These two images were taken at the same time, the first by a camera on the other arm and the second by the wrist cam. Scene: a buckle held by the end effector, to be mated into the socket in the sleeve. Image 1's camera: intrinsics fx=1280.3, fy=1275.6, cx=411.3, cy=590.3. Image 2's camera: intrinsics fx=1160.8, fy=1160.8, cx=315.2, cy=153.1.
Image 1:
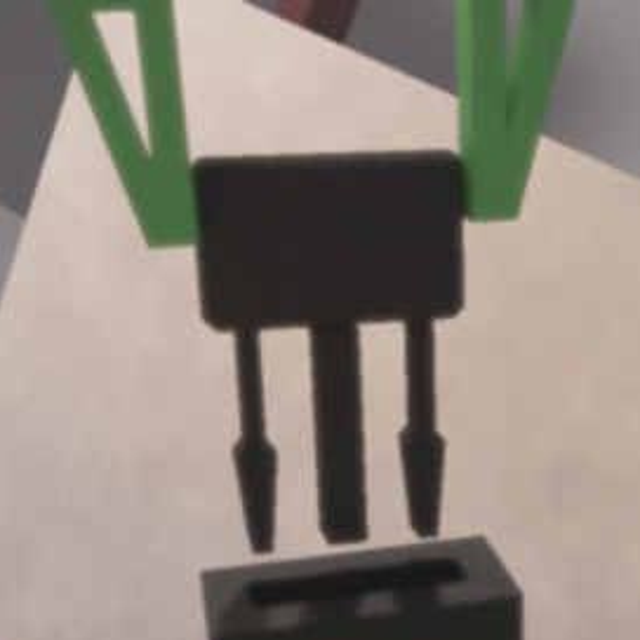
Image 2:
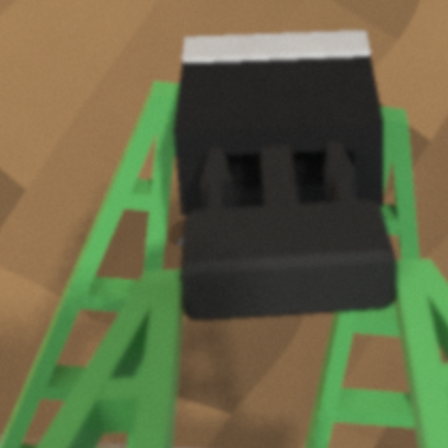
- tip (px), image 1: [343, 538]
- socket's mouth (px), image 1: [357, 582]
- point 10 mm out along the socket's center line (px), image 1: [352, 494]
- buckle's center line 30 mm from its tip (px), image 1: [329, 246]
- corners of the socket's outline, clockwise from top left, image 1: [245, 583], [455, 556], [470, 580], [252, 610]
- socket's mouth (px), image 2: [280, 170]
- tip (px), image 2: [276, 160]
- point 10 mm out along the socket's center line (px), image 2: [281, 205]
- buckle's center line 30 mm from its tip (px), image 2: [286, 256]
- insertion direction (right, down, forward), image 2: [-0.04, -0.50, 0.87]
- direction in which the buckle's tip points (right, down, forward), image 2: [-0.07, -0.39, 0.92]
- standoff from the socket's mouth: 0.003 m
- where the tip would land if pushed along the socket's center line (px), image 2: [275, 149]
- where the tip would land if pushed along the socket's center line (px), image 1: [345, 567]
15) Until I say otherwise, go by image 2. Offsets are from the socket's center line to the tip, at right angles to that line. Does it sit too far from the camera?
No.
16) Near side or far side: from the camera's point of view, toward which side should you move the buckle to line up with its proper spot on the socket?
Far side
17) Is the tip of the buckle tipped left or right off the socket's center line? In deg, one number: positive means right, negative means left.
-2
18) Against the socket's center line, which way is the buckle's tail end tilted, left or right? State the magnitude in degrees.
right, 2°
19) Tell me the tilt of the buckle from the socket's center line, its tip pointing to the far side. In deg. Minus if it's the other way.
7
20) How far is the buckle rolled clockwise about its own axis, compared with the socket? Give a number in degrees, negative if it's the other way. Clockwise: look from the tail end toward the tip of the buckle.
0
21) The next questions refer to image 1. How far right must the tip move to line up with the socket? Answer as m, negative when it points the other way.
0.001
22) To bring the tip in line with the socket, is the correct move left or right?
right
